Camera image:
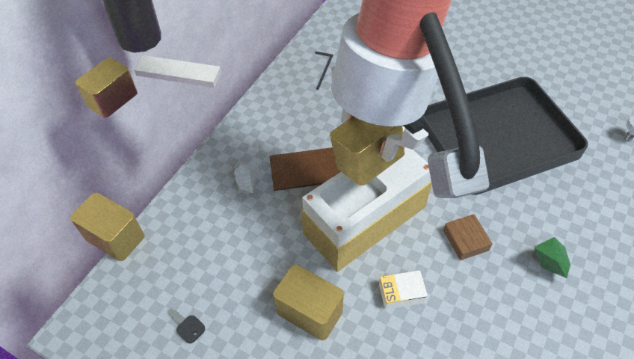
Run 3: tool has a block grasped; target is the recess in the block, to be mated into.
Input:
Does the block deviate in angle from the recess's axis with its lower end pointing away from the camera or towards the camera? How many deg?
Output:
5 degrees towards
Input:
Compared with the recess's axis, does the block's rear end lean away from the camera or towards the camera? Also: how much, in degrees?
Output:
5 degrees away
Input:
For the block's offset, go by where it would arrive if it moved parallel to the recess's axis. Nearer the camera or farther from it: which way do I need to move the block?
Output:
Nearer the camera.
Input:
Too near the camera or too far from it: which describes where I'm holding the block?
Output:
Too far from it.
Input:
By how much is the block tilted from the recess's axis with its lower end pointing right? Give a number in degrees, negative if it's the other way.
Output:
+10
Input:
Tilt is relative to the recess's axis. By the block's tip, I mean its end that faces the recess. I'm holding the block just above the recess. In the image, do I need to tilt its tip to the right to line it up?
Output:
No
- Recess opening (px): [353, 191]
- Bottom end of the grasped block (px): [370, 159]
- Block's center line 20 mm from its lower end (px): [368, 145]
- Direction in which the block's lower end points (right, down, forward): [0.17, 0.66, 0.73]
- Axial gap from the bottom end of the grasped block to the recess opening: 35.8 mm
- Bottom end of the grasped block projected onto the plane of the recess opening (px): [368, 181]
